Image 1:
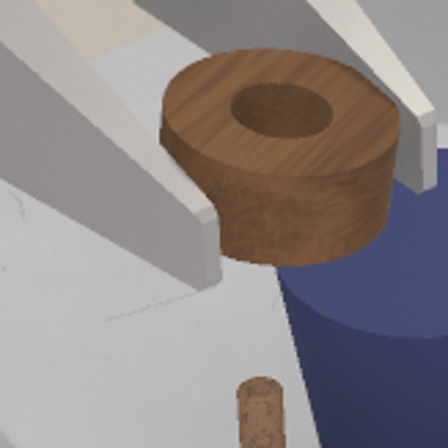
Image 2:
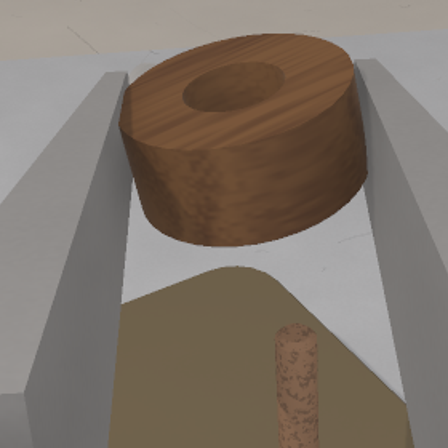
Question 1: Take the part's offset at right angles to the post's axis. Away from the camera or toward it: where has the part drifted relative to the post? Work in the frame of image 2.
Toward it
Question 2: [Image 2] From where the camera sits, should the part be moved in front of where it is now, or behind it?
behind
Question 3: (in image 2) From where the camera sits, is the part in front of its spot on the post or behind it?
in front
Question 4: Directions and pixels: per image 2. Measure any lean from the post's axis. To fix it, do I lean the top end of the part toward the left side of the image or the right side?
Right side
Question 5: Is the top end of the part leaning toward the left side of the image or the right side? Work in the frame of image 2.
Left side
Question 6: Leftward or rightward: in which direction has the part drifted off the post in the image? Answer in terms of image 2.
Leftward
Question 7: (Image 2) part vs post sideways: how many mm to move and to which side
4.7 mm, right
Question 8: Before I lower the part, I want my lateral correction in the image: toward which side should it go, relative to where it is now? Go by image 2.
The right.
